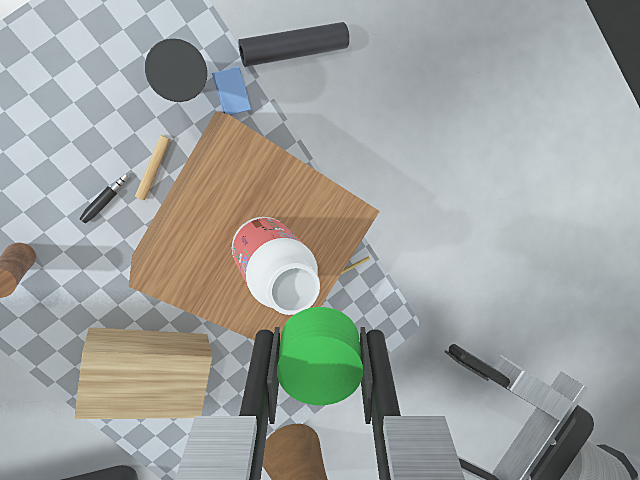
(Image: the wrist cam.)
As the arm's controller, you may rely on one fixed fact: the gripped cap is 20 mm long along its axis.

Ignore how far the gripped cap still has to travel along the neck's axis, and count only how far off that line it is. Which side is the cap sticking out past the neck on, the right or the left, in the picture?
left
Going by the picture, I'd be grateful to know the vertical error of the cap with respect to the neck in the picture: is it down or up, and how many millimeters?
Down, 2.7 mm
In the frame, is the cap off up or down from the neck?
down
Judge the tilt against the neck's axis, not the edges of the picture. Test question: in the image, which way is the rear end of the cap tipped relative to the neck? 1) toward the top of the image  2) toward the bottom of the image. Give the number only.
2
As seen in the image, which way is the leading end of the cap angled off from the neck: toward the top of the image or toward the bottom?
top
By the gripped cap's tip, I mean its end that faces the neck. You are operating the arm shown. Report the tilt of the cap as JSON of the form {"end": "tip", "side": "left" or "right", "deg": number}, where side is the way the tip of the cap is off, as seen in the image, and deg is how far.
{"end": "tip", "side": "right", "deg": 19}
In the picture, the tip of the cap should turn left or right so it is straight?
left
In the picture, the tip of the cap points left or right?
right
